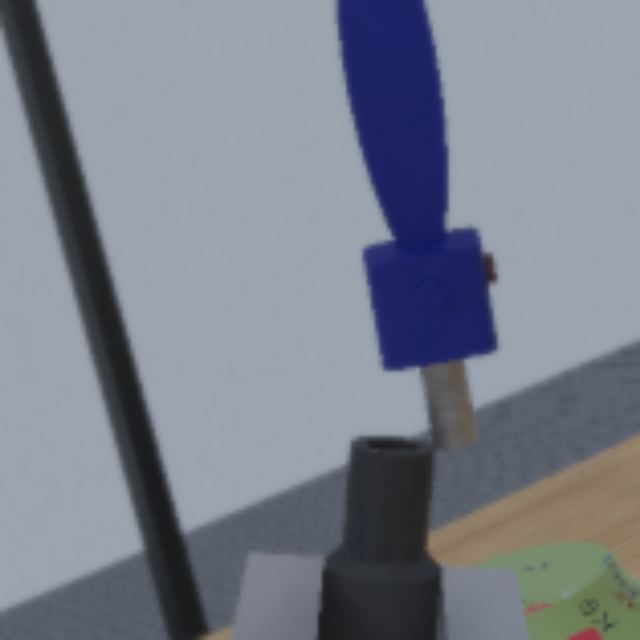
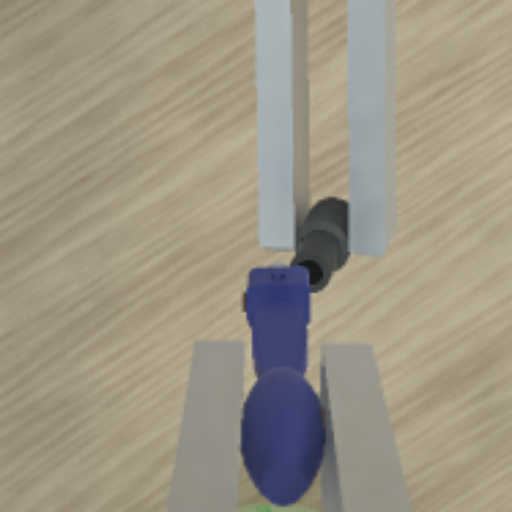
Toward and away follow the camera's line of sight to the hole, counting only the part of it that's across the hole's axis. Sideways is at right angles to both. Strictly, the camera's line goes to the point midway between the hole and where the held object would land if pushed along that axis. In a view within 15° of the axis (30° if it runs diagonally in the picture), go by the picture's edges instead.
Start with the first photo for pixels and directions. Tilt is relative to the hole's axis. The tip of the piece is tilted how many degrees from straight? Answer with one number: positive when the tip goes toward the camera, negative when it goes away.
-9°
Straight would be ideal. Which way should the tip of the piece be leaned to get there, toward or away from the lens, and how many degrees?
Toward the lens, 9°
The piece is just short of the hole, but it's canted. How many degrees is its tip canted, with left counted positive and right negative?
-14°
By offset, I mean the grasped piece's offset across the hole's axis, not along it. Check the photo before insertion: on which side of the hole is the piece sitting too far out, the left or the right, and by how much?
The right, 5.7 mm
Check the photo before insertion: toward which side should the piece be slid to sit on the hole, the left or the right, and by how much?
The left, 5.7 mm
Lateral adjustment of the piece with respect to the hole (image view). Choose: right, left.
Left
